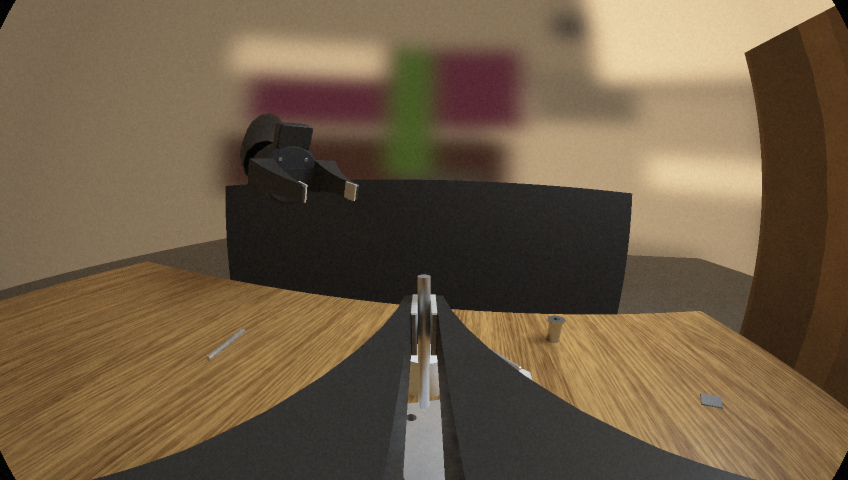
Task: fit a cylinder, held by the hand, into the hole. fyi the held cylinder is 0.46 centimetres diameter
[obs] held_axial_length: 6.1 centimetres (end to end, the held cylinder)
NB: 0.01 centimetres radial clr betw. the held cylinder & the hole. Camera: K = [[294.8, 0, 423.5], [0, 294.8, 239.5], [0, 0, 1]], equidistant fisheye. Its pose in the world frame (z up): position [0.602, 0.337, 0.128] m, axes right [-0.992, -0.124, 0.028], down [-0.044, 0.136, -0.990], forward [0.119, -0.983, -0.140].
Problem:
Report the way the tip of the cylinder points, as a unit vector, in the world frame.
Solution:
[-0.03, -0.01, -1.00]

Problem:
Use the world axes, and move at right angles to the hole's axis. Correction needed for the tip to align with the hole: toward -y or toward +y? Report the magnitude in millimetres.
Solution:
0.2 mm +y

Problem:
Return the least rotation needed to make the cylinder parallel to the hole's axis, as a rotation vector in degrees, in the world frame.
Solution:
[1, -2, 0]

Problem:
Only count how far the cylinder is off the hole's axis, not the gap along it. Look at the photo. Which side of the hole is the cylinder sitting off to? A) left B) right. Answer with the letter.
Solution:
B

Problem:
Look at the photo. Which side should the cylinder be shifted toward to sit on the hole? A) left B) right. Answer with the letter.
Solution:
A

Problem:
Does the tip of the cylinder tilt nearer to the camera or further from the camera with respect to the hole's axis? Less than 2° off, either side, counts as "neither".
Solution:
neither

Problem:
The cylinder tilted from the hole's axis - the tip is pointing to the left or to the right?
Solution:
right

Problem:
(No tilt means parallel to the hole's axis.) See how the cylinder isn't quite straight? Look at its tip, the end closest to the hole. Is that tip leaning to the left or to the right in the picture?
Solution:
Right

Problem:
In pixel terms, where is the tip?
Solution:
[423, 408]

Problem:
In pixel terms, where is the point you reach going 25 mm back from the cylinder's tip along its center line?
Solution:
[423, 362]

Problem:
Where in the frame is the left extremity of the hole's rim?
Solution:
[405, 417]

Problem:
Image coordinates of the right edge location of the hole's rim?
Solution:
[416, 417]

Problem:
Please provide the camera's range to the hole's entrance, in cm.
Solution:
14.1 cm

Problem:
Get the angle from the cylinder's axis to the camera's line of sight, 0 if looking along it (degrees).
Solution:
49

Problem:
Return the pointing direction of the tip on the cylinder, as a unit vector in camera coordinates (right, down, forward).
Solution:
[0.00, 0.99, 0.15]

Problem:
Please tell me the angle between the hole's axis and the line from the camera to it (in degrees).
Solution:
47

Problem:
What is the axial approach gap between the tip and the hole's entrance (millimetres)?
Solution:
6.5

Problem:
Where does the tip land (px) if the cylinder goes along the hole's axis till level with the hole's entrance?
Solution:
[423, 418]
